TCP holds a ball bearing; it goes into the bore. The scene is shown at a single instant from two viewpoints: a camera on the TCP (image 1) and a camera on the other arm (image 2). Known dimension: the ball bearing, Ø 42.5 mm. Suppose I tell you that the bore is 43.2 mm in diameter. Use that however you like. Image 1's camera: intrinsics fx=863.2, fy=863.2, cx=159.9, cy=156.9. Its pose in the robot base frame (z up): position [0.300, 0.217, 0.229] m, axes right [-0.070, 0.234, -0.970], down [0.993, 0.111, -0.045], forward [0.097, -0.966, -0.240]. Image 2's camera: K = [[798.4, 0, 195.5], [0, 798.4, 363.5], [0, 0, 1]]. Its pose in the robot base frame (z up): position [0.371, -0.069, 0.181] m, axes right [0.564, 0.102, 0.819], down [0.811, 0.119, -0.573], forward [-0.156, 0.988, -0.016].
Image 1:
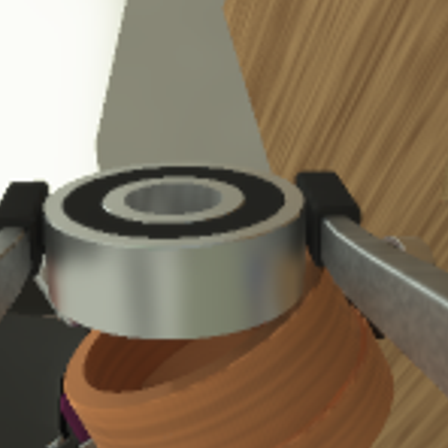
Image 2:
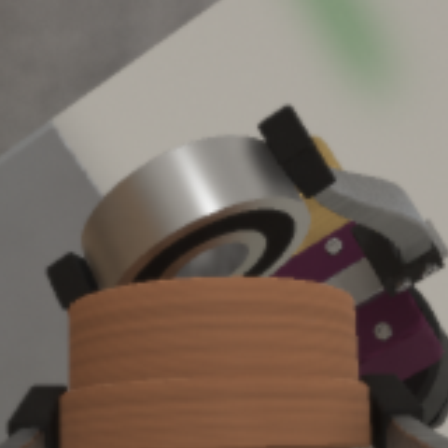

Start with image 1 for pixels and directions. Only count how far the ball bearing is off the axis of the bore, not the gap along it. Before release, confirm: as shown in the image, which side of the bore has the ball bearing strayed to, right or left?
Right
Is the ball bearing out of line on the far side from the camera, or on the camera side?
On the camera side, 7.1 mm.
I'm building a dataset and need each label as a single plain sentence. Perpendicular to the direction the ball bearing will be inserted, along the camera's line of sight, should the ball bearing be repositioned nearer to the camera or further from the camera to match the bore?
It should be repositioned further from the camera.
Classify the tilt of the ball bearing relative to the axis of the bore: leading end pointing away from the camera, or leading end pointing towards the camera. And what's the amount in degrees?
away, 7°
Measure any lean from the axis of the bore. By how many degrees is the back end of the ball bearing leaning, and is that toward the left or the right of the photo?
25°, toward the right.
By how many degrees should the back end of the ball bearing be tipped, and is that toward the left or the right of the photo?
25°, toward the left.
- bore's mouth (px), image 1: (189, 313)
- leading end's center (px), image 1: (176, 278)
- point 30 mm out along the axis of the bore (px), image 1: (108, 168)
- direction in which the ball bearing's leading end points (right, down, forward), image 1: [0.04, 0.96, 0.27]
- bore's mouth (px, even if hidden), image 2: (210, 308)
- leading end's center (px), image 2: (211, 267)
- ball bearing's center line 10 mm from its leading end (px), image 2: (189, 226)
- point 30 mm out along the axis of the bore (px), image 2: (205, 150)
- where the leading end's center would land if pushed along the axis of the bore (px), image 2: (213, 315)
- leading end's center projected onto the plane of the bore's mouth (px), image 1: (201, 324)
